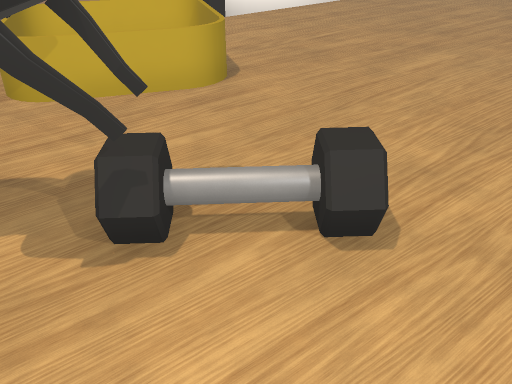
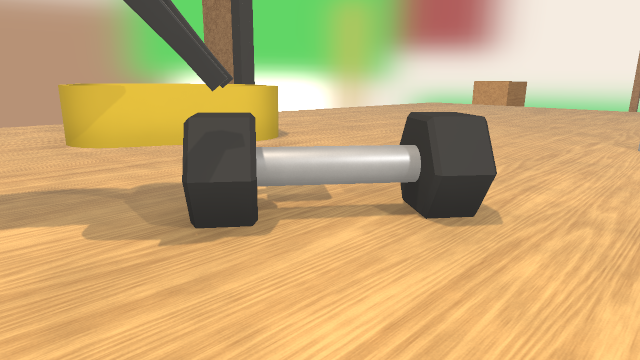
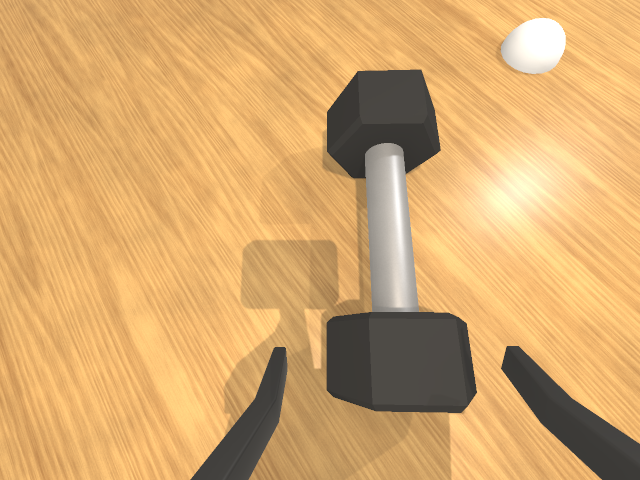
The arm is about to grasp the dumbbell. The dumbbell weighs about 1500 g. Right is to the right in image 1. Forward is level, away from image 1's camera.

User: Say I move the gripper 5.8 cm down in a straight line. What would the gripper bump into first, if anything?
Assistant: The dumbbell
